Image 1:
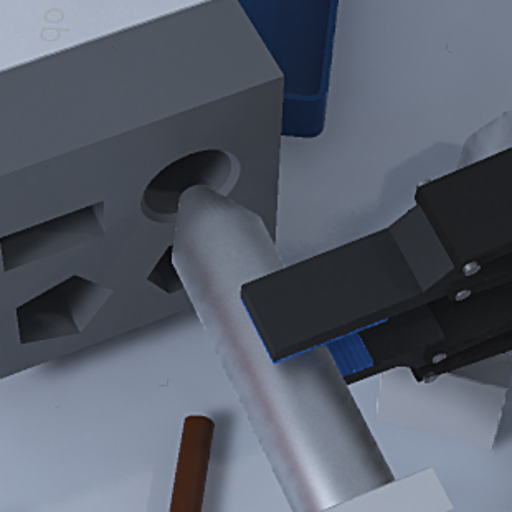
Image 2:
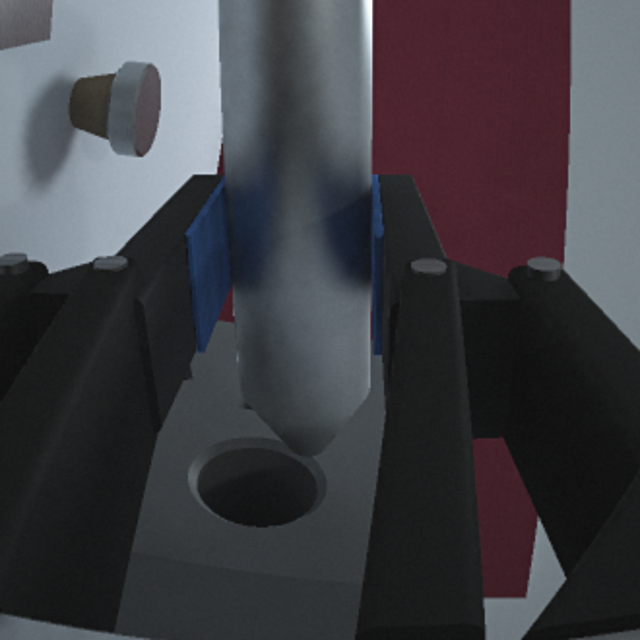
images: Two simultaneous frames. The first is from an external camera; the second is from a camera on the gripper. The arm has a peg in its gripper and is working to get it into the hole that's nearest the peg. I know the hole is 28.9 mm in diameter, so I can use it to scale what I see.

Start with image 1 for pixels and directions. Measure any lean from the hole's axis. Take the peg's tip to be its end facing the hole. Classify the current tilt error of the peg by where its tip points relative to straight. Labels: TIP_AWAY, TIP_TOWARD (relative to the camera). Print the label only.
TIP_TOWARD
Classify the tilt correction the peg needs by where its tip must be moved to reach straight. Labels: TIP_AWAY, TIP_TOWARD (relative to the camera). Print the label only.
TIP_AWAY
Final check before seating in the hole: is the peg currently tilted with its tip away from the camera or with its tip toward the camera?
It is tilted with its tip 7.1° toward the camera.
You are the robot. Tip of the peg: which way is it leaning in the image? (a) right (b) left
a
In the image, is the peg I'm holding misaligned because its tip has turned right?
Yes
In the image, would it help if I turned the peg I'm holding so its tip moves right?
No
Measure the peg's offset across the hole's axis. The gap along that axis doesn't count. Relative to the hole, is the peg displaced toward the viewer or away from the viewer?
Toward the viewer
